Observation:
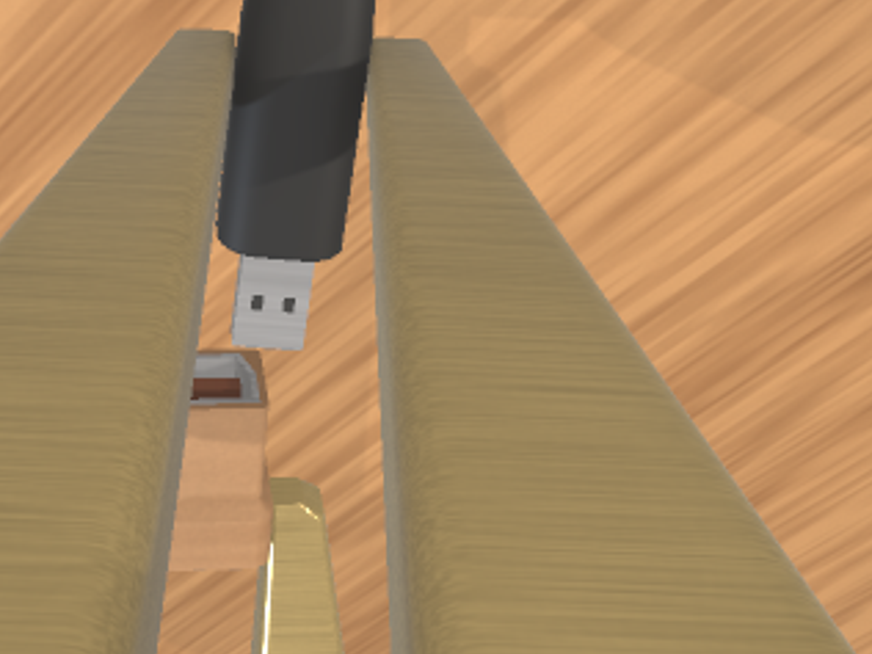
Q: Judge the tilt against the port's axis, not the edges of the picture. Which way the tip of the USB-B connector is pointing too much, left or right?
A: It points too much to the left.

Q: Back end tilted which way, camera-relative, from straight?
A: Away from the camera.

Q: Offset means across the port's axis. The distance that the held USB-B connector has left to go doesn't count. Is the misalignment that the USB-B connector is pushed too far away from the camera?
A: Yes

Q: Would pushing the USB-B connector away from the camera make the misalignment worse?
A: Yes

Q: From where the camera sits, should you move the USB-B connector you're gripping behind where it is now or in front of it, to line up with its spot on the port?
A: In front

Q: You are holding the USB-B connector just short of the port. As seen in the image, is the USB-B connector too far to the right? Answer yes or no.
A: Yes
